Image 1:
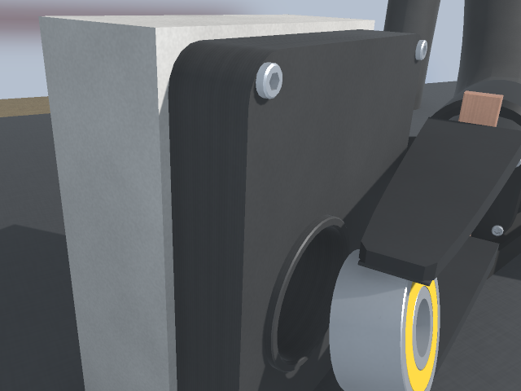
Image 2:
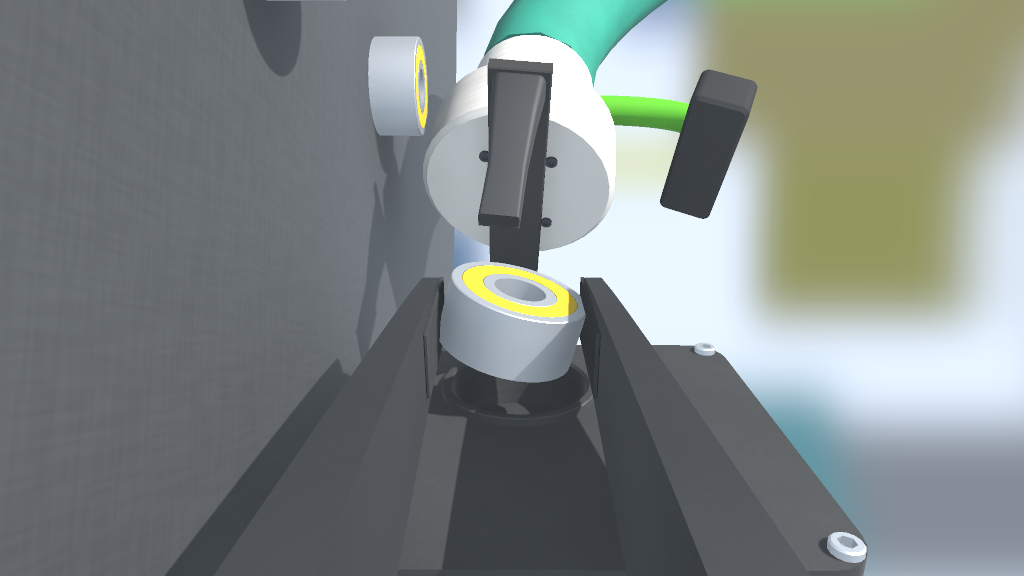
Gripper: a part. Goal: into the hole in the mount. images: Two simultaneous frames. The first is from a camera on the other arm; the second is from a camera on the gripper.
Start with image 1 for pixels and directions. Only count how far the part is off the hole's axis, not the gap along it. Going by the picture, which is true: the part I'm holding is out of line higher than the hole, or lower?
lower
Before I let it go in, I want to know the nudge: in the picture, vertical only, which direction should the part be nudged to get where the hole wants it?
Up
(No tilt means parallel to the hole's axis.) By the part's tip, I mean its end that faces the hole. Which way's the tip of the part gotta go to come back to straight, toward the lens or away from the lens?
Toward
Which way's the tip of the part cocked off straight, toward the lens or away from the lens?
Away
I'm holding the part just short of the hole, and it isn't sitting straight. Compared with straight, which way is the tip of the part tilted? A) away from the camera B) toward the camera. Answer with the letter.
A
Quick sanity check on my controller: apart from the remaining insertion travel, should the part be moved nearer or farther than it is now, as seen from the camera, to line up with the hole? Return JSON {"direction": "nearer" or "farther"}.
{"direction": "nearer"}
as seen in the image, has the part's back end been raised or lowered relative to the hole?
it's been raised.
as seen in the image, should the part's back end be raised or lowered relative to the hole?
it should be lowered.
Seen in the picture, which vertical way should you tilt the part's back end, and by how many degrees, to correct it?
Down, 14°
